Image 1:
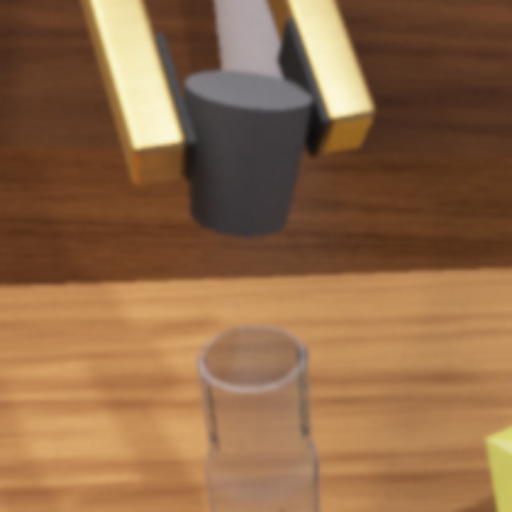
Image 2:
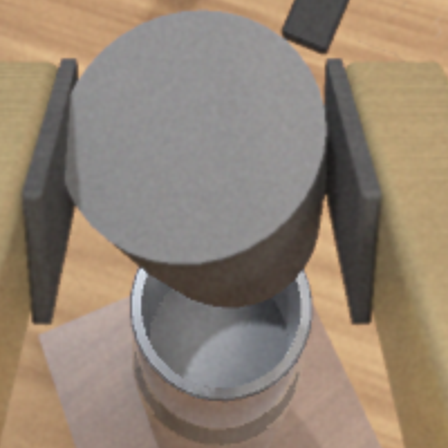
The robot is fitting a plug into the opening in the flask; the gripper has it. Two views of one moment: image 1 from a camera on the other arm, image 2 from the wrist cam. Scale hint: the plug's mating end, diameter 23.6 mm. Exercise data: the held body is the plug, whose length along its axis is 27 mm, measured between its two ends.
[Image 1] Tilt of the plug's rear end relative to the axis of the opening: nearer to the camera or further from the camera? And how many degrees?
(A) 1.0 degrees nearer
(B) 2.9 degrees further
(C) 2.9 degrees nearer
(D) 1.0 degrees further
B

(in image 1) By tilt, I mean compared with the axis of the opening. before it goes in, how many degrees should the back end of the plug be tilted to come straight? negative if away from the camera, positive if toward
+2.9°

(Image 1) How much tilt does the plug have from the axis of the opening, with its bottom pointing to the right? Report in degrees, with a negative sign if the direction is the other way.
-9.1

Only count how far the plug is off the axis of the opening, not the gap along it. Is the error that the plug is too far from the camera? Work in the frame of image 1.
No

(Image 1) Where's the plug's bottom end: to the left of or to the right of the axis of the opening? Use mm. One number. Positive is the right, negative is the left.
-0.3
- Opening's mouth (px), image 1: [252, 355]
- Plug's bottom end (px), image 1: [239, 216]
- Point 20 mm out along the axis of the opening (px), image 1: [246, 286]
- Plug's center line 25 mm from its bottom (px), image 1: [248, 99]
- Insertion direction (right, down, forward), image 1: [0.01, 0.79, 0.61]
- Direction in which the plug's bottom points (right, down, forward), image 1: [-0.14, 0.82, 0.55]
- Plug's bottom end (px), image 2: [230, 216]
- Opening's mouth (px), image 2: [221, 303]
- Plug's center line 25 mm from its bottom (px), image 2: [193, 136]
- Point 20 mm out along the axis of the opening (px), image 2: [223, 266]
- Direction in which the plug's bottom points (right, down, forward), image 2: [0.17, 0.49, 0.86]
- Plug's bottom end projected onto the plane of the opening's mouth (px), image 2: [224, 297]
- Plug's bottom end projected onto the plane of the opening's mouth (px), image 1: [251, 358]
